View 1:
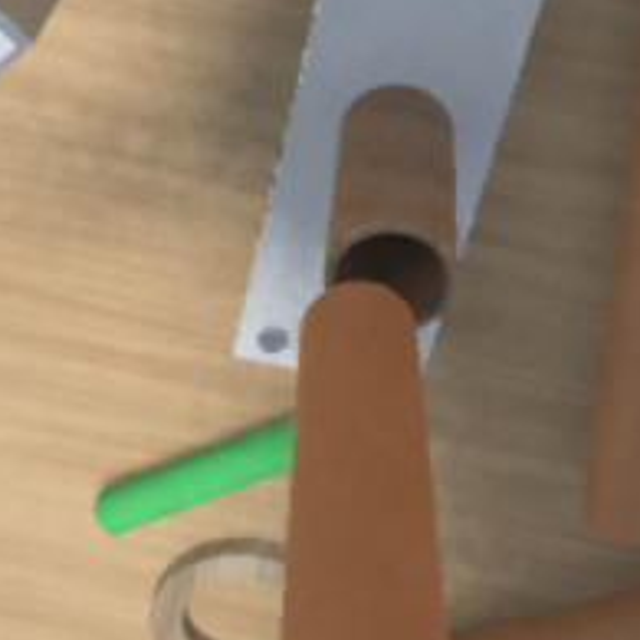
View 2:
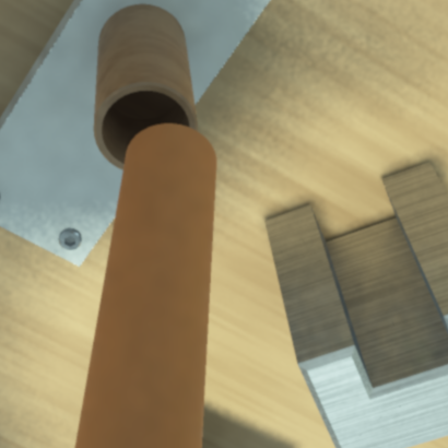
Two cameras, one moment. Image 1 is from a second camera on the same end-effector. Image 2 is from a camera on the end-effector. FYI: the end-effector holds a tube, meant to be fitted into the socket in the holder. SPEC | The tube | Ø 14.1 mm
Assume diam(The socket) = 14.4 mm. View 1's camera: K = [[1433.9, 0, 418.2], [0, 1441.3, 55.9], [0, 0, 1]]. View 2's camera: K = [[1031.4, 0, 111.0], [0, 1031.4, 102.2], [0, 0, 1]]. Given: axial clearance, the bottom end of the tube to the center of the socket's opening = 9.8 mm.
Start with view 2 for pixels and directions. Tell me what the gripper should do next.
Tilt the tube's tail end 7 degrees right and 8 degrees towards the camera, pivoting on its tip. Shift the tube 3.7 mm left and 0.5 mm towards the camera. Then push it straight in.
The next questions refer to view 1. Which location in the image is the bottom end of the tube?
[358, 335]
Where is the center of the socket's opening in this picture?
[390, 280]
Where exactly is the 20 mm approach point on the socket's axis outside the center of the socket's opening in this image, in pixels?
[386, 385]
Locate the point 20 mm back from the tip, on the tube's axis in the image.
[360, 424]
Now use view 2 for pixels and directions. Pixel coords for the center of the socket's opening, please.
[145, 130]
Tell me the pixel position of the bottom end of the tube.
[171, 160]
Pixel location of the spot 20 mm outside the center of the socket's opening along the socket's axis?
[148, 193]
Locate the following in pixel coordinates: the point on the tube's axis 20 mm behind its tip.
[161, 248]
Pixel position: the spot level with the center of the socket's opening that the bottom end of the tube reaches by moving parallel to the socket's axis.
[168, 131]
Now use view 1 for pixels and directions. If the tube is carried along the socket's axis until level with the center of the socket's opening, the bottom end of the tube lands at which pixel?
[361, 286]
